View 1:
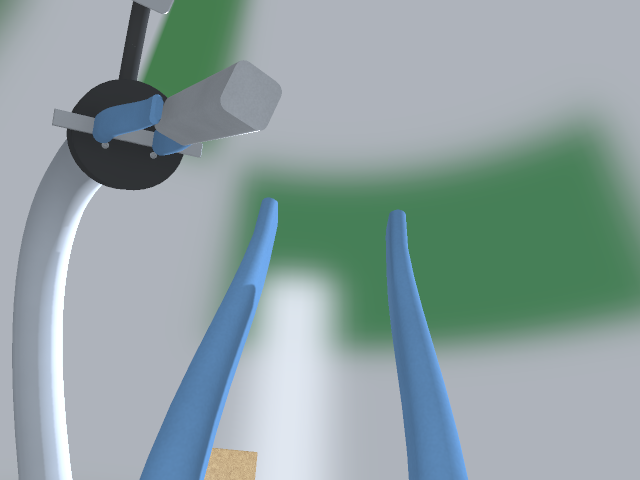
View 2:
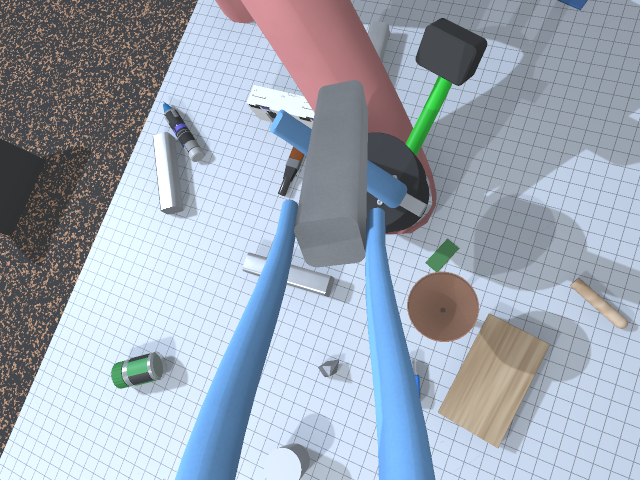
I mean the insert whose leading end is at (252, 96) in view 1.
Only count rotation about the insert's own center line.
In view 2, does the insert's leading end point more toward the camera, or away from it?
away
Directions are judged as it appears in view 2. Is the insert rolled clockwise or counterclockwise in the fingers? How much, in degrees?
counterclockwise, 17.1°
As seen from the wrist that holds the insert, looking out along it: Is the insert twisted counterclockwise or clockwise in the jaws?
counterclockwise
